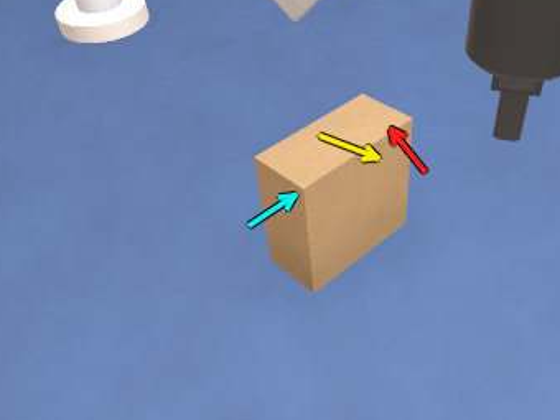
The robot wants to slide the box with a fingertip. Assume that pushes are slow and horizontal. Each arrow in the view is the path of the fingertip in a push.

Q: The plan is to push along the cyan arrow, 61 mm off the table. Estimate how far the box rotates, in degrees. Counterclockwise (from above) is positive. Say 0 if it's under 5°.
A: 0
